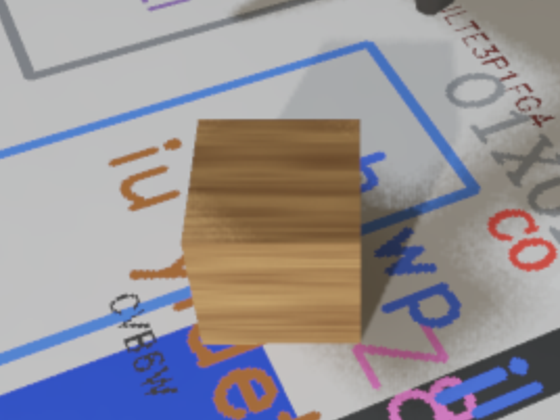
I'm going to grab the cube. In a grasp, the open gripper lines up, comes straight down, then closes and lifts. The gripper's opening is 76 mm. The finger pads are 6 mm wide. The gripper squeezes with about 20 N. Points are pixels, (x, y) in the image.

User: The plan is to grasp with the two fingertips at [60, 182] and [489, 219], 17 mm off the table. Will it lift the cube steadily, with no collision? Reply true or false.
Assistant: true
